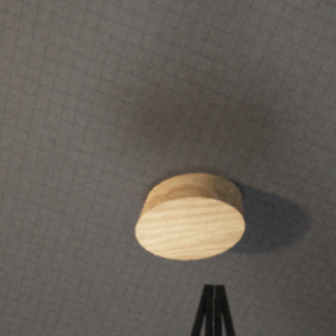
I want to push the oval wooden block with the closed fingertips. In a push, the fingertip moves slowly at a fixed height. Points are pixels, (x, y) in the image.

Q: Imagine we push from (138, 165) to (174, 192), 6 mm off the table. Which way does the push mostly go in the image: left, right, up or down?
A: right

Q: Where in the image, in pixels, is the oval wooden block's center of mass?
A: (191, 215)

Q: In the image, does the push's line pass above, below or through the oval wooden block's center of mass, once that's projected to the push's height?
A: Through it

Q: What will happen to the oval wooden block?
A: It slides along with almost no turn.
